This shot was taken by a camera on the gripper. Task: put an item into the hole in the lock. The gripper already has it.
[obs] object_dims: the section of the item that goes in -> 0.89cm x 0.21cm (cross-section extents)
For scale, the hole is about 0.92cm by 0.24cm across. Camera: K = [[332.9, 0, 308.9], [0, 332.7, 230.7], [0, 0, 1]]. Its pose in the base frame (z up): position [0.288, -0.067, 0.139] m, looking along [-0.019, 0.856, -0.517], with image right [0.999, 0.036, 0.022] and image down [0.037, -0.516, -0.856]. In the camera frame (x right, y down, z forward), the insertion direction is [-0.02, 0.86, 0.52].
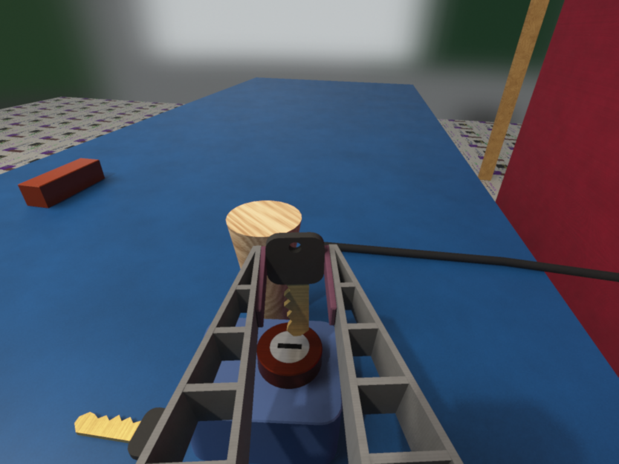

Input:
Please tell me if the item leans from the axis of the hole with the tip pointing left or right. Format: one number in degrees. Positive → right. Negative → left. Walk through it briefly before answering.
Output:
Tip at (296, 333)
30 mm back along its center line: (295, 272)
If it were straight, that would be at (297, 271)
The difference has a component of 1.4 px left
At about 3.0 px/mm, that's 1.4 / 3.0 = 0.5 mm
Its tail end leans asin(0.5 / 30) = 1° that way, so its tip points right
Answer: 1
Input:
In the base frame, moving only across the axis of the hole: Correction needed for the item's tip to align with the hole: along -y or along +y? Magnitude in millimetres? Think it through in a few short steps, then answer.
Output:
Move right ≈ -2.8 mm, along [1.00, 0.08, 0.00]
Move to the far side ≈ -2.4 mm, along [-0.08, 1.00, 0.00]
y: -2.8 × 0.08 + -2.4 × 1.0 = -2.6 mm
Answer: -y, 2.6 mm
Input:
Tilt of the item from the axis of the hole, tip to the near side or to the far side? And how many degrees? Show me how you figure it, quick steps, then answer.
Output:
If it were straight, the item would be seen about 42° from end-on
It's seen about 41° from end-on
Its tail end leans 42 - 41 = 1° to the near side, so its tip points to the far side
Answer: Far side, 1°
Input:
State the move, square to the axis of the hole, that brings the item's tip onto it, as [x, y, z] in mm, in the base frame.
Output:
[-2.5, -2.6, 0.0]
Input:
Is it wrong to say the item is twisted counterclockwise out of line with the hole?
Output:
No
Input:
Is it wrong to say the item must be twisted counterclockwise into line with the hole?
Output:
Yes
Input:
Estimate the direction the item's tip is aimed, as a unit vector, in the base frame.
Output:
[0.02, 0.01, -1.00]
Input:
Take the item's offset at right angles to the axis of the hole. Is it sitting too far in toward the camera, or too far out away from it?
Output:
Too far out away from it
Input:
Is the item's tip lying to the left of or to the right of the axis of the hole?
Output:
Right
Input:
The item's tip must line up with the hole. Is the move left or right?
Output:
Left
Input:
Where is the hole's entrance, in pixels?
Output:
(289, 346)
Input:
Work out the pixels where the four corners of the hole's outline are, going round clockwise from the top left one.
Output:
(277, 343), (301, 344), (301, 349), (277, 348)
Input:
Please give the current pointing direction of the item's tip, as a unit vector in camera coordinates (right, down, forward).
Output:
[-0.01, 0.85, 0.53]
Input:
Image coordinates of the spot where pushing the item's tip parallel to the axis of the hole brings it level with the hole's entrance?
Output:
(296, 340)
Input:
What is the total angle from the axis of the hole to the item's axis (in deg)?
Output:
1°
